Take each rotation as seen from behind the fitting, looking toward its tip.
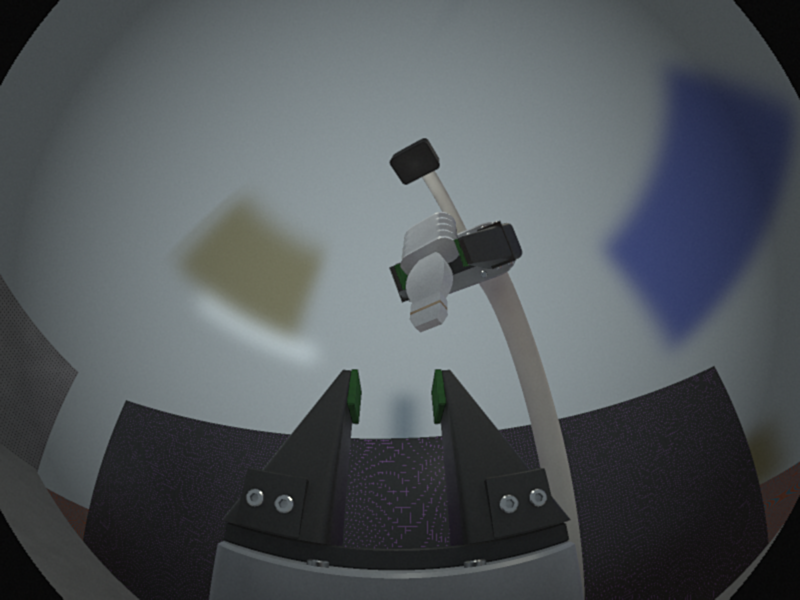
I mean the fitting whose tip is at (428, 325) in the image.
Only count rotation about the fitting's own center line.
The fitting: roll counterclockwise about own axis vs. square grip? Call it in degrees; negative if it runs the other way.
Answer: -5
